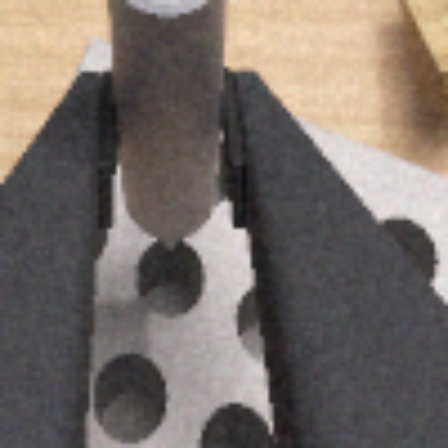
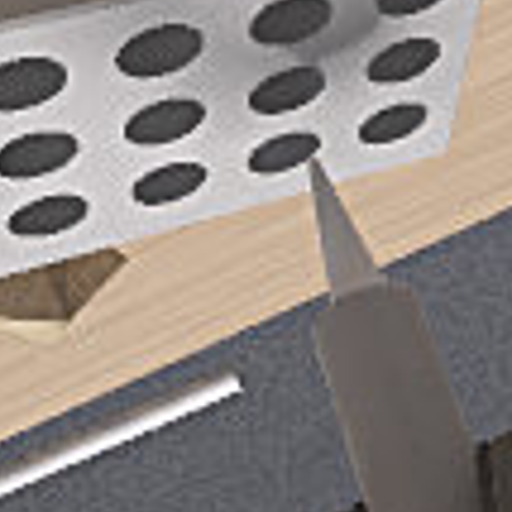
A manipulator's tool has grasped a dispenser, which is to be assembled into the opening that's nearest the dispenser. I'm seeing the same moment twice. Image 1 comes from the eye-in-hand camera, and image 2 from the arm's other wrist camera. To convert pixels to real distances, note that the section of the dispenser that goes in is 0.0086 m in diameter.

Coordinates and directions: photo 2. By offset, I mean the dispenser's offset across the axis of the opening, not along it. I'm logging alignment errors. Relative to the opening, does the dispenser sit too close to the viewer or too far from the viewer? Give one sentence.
It sits too far from the viewer.
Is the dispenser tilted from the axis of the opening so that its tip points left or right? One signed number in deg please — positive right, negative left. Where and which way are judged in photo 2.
0
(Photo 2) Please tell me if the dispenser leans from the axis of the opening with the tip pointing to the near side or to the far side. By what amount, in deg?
0°
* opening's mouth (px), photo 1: (170, 276)
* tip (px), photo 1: (170, 244)
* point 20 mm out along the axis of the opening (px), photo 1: (170, 233)
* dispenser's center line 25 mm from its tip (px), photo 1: (169, 183)
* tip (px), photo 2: (312, 160)
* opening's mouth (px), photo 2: (287, 90)
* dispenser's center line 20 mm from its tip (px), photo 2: (356, 288)
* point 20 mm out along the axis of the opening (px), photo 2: (327, 209)
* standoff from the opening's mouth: 12 mm
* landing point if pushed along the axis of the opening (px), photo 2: (290, 94)
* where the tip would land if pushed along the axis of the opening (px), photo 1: (170, 268)
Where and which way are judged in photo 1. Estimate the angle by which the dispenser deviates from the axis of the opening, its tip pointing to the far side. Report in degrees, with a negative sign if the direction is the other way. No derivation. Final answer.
0
